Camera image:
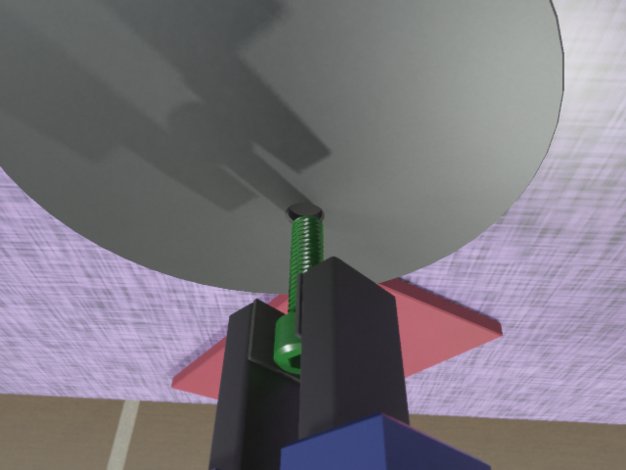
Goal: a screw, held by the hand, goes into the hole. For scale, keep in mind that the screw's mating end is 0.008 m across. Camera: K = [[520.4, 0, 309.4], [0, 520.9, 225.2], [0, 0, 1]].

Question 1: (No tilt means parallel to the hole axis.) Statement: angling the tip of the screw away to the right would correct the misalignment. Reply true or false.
true
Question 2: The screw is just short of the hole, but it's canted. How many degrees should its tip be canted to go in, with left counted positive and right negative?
-2°
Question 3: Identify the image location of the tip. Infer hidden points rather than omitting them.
[307, 225]
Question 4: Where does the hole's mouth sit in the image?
[304, 215]
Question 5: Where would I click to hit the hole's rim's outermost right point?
[321, 216]
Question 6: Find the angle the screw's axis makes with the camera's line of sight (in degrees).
48°
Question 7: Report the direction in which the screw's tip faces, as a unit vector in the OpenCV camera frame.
[0.01, -0.74, 0.67]
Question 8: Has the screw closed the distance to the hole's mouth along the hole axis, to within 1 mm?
no
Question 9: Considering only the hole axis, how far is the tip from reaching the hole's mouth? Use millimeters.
3.4 mm
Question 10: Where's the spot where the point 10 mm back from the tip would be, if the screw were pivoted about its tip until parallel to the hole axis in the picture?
[305, 259]
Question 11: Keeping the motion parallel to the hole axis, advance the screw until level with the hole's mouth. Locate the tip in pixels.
[308, 214]
